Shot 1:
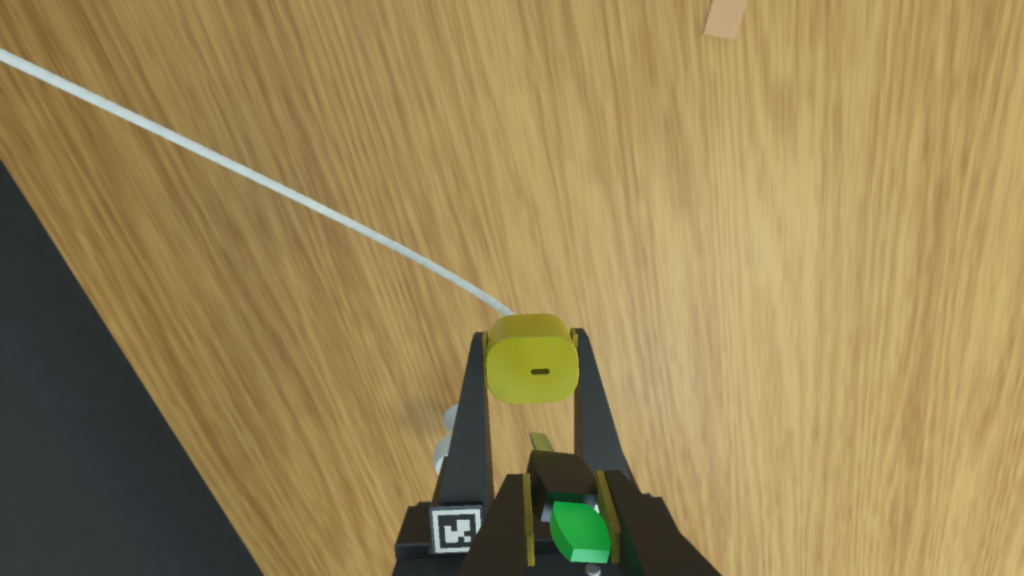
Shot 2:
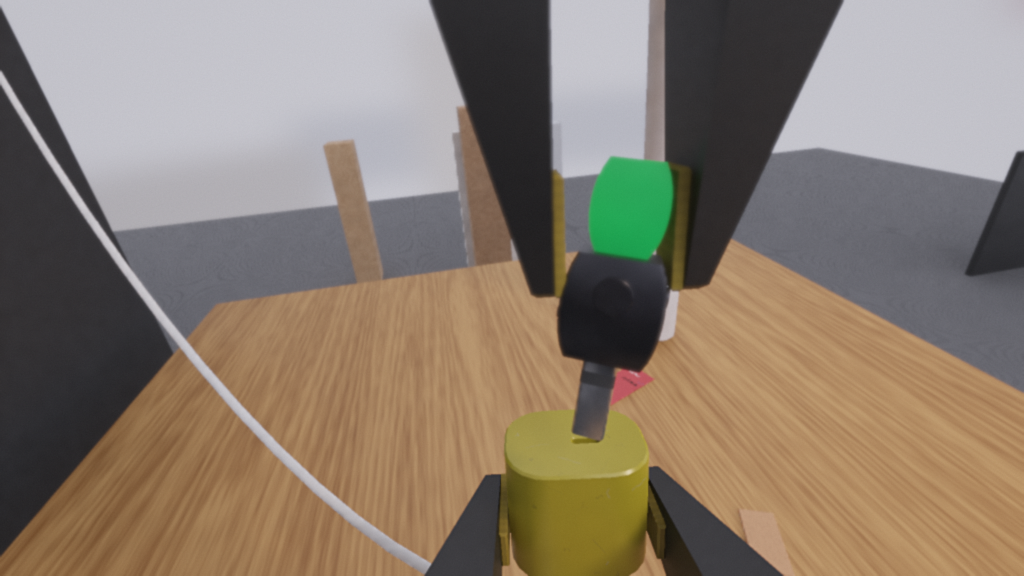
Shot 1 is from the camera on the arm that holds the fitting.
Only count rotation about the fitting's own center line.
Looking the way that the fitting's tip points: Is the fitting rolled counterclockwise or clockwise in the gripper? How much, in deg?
Clockwise, 15 degrees
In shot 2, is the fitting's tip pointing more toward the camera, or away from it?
Away
